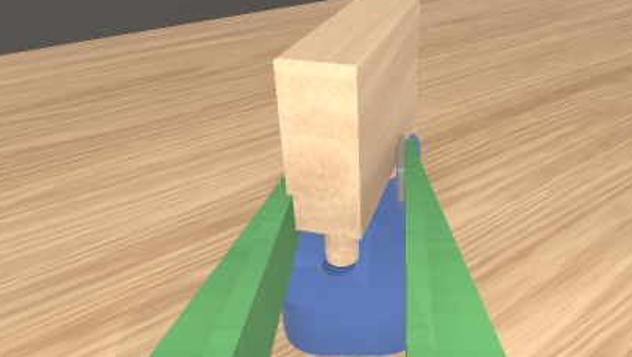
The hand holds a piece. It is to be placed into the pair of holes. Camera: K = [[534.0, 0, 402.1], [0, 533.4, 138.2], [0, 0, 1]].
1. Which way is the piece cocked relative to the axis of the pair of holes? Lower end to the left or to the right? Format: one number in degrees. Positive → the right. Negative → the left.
-1
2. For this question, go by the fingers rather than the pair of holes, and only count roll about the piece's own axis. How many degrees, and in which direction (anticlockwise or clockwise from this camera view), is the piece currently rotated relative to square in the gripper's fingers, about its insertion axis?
13°, clockwise
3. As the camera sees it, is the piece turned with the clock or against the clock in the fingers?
with
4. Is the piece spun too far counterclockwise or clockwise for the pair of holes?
Clockwise
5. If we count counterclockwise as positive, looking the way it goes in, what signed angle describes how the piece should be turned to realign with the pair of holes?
13°
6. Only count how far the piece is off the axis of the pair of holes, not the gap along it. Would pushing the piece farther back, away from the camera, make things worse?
No
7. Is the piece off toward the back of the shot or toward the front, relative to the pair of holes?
Toward the front
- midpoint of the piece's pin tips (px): [365, 211]
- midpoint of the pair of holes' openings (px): [345, 218]
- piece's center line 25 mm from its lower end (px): [363, 132]
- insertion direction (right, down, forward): [0.00, 0.88, 0.47]
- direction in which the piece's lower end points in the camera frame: [-0.01, 0.89, 0.46]
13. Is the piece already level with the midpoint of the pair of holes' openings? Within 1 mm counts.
no
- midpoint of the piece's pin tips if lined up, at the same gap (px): [344, 195]
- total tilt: 1°
